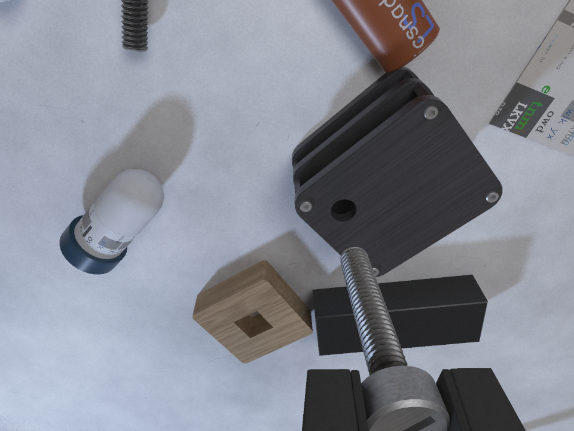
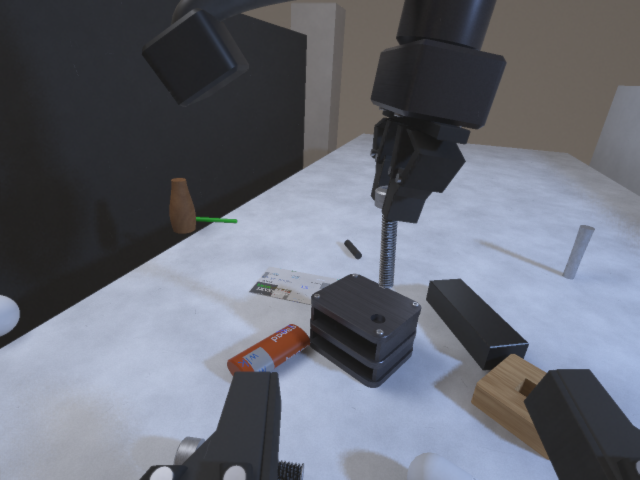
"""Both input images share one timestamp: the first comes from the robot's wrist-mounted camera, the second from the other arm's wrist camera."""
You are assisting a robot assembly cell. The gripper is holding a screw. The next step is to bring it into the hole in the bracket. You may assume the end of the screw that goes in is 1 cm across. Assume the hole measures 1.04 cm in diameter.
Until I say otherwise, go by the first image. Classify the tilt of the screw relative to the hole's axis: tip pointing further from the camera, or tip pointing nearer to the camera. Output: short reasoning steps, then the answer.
Tip at [353, 257]
50 mm back along its center line: [389, 374]
If it were straight, that would be at [383, 383]
The difference has a component of 8.0 px nearer to the camera
At about 2.46 px/mm, that's 8.0 / 2.46 = 3.3 mm
Its tail end leans asin(3.3 / 50) = 4° that way, so its tip points further from the camera
Answer: further
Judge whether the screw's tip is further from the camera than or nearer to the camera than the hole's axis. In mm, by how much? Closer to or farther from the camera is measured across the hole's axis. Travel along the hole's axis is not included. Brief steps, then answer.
The first image: tip at [353, 257], hole at [343, 210]
The second image: tip at [386, 285], hole at [378, 318]
Let g be the gap along the axis, d the offset away from the first image's camera, and s the offset to the right in the first image
s ≈ -0.5 mm
In the first image it looks 16.8 mm out along the axis: 0.56 g + 0.83 d = 16.8
In the second image it looks 22.4 mm out along the axis: 0.81 g + 0.32 d + 0.49 s = 22.4
Solving: g = 27.2 mm, d = 1.9 mm
Answer: further, 1.9 mm
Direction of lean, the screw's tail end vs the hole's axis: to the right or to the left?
right
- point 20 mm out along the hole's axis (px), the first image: [350, 240]
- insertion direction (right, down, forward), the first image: [-0.02, -0.55, 0.83]
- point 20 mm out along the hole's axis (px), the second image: [381, 294]
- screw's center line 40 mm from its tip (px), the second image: [389, 229]
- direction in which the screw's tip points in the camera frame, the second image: [0.03, 0.91, 0.41]
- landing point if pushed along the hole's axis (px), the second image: [381, 318]
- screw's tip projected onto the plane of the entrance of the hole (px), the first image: [343, 215]
